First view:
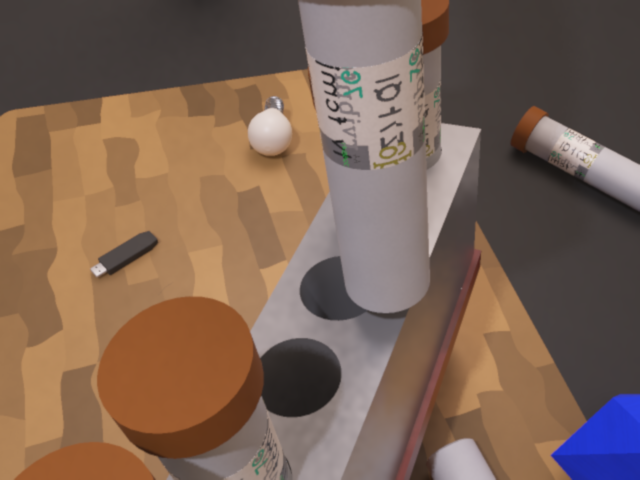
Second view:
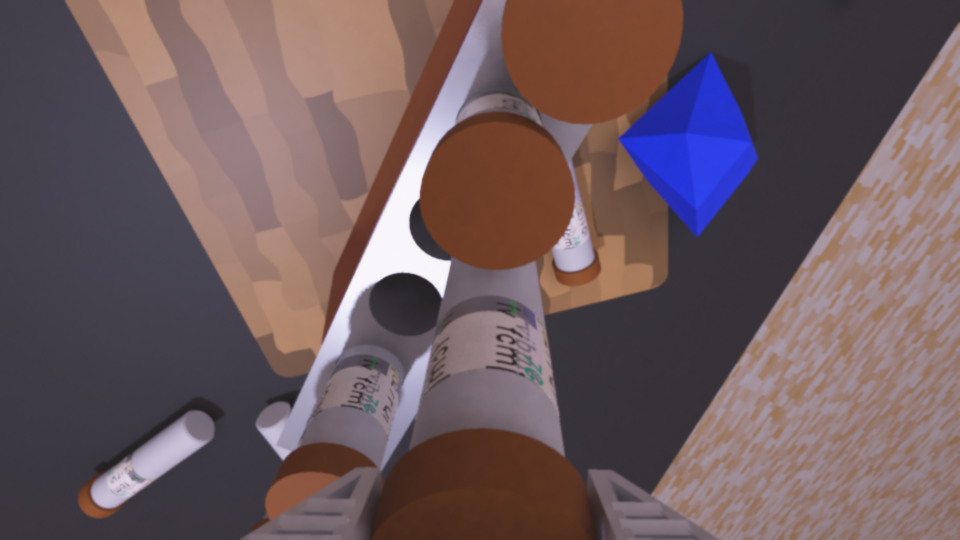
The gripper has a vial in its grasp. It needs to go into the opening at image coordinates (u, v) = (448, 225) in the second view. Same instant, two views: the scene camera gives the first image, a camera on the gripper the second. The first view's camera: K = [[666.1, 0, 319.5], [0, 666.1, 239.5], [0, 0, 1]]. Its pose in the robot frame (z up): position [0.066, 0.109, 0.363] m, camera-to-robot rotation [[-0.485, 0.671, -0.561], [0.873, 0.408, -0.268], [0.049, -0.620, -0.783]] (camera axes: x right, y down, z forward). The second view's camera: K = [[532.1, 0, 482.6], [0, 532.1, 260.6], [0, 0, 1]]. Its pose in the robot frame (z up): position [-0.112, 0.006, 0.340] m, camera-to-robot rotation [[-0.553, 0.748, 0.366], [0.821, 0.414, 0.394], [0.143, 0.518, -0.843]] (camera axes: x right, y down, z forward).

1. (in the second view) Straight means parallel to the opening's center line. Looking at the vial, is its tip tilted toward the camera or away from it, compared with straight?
away
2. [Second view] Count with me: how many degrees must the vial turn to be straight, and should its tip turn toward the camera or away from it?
3 degrees, toward the camera.
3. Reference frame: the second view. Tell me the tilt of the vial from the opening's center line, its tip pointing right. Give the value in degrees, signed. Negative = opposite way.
0
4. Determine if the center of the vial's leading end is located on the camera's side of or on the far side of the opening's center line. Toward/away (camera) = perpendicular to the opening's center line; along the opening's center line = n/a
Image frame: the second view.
far side
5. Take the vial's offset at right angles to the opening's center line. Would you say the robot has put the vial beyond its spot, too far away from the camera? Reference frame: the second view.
Yes
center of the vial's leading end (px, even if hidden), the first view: [387, 282]
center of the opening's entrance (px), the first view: [340, 286]
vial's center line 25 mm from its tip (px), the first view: [381, 224]
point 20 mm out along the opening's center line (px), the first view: [332, 246]
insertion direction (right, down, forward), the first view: [0.13, 0.67, 0.73]
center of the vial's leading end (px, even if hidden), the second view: [493, 254]
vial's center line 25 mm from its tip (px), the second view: [492, 287]
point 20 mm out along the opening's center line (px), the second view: [442, 250]
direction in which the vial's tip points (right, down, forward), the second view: [0.03, -0.40, 0.92]
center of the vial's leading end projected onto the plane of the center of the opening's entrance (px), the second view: [493, 244]
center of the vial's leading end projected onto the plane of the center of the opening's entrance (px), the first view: [388, 296]
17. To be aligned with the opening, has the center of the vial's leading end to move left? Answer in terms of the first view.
yes
